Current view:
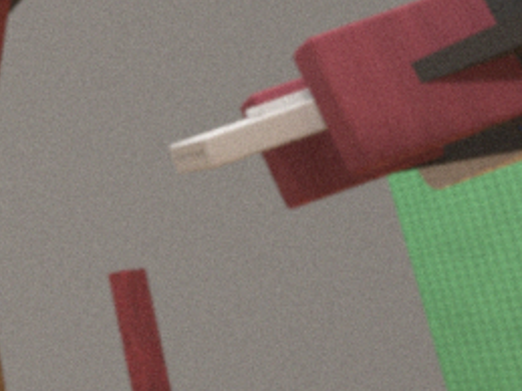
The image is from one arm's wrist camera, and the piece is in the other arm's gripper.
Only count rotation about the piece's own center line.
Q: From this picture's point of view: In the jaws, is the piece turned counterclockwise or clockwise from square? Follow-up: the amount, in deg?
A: Clockwise, 12.8°

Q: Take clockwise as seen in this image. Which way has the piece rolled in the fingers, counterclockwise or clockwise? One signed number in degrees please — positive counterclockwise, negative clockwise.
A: -12.8

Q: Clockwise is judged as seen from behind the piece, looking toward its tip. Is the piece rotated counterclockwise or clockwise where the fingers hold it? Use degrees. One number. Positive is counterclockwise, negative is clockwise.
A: +12.8

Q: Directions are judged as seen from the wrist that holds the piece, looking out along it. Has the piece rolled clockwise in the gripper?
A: No
